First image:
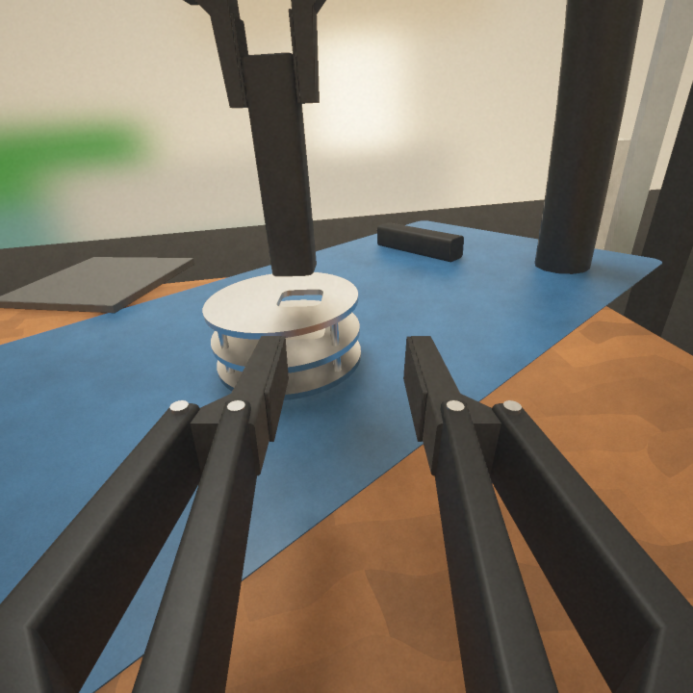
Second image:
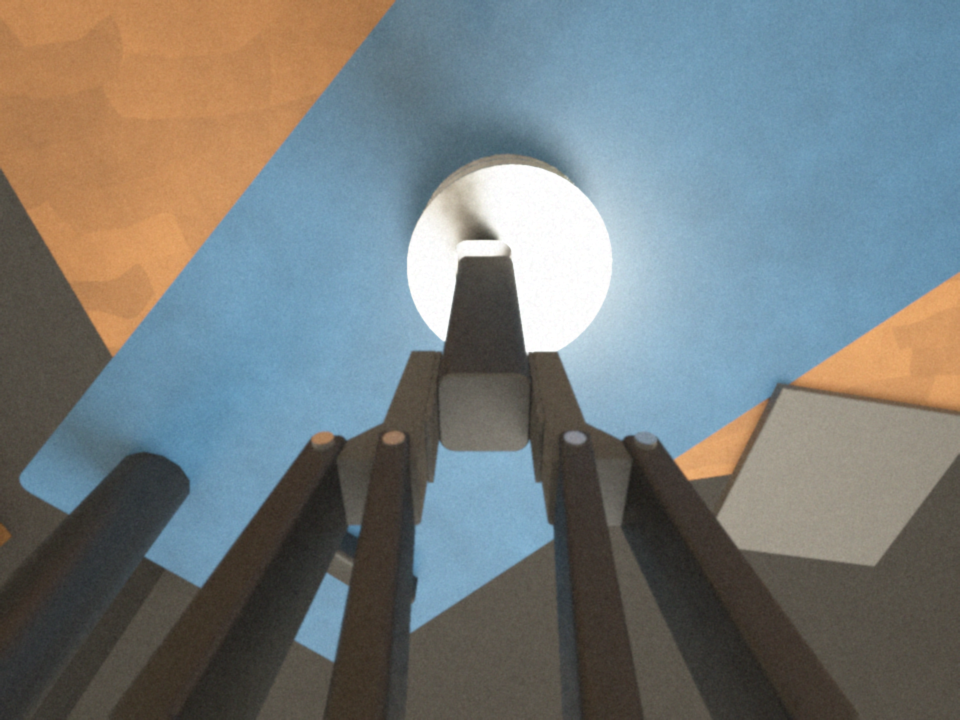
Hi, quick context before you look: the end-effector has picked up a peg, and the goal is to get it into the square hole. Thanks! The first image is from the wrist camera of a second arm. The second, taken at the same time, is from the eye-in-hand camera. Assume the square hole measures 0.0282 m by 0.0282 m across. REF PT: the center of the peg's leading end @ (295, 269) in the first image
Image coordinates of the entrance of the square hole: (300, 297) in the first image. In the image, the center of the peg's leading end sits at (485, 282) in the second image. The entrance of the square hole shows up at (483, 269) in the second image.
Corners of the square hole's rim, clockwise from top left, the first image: (282, 290), (324, 288), (320, 305), (274, 307)
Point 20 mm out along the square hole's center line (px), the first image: (297, 267)
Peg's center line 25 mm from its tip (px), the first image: (290, 229)
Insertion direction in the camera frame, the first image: [0.06, 0.87, 0.49]
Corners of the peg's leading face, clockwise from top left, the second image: (459, 256), (512, 256), (511, 306), (460, 306)
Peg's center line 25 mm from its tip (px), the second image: (485, 301)
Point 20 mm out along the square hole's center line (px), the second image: (483, 283)
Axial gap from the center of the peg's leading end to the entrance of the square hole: 18.8 mm
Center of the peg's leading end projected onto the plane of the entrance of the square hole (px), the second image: (485, 269)
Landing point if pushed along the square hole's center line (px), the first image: (298, 297)
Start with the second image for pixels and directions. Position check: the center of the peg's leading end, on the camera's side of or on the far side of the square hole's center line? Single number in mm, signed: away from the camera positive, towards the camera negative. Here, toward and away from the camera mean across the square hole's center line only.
-0.3
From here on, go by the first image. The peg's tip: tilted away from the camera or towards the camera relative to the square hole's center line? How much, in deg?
0.0°
